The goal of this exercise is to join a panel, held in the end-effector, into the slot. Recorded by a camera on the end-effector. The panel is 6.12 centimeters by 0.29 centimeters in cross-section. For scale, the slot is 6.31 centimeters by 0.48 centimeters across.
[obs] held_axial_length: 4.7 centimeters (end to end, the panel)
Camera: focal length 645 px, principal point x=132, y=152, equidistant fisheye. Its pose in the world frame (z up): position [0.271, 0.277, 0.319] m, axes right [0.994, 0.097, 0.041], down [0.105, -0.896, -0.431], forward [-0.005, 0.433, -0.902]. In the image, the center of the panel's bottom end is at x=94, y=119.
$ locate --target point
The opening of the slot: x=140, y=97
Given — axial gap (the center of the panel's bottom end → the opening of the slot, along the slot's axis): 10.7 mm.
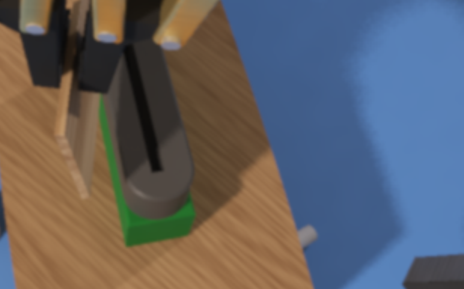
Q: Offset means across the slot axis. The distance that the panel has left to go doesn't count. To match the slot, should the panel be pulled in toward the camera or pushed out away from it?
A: Pushed out

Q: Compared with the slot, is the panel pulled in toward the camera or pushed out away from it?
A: Pulled in

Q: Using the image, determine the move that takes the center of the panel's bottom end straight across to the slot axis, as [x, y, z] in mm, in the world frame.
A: [15.6, 17.1, 0.0]

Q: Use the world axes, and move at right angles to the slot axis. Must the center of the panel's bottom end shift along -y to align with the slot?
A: no

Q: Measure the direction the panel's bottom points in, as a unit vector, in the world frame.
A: [0.13, 0.00, -0.99]

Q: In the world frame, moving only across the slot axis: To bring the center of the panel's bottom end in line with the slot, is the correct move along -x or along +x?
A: +x

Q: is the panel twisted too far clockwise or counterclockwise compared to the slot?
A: clockwise

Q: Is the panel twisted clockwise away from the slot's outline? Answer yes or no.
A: Yes

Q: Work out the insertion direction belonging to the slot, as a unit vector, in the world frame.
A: [0.00, 0.00, -1.00]

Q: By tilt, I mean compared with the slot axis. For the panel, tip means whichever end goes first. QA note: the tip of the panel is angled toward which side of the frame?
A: Right

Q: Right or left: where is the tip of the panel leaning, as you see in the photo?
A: right

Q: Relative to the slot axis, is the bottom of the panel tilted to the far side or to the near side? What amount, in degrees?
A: near side, 1°

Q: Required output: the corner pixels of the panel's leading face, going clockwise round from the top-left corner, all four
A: x=97, y=49, x=105, y=49, x=90, y=198, x=81, y=198

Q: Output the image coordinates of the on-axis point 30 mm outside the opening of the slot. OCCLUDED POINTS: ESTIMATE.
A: x=144, y=53

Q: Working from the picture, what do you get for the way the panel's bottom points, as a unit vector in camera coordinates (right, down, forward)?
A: [0.09, 0.44, 0.89]

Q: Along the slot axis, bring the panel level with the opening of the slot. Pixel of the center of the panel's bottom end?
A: x=94, y=133

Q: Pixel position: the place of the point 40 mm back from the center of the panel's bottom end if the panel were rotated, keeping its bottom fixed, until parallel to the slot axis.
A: x=92, y=56

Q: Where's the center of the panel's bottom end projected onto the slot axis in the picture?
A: x=141, y=83
